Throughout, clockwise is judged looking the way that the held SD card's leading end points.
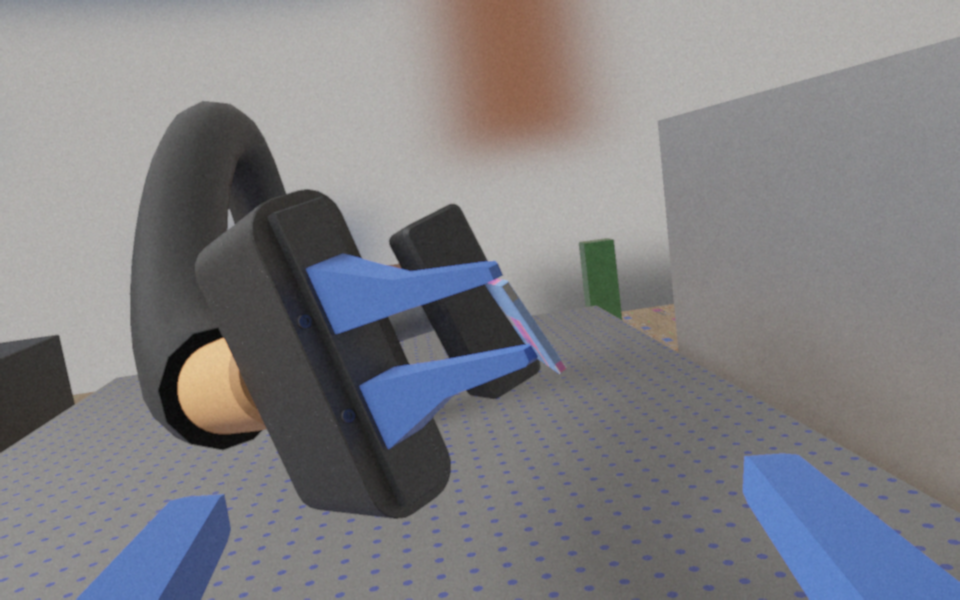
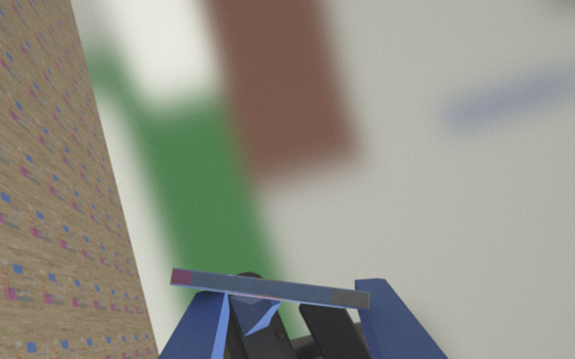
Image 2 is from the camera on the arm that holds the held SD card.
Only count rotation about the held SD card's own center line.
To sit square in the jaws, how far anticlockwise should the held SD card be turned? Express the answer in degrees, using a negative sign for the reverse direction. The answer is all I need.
11

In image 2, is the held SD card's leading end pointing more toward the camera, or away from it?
Away

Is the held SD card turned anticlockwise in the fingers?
No
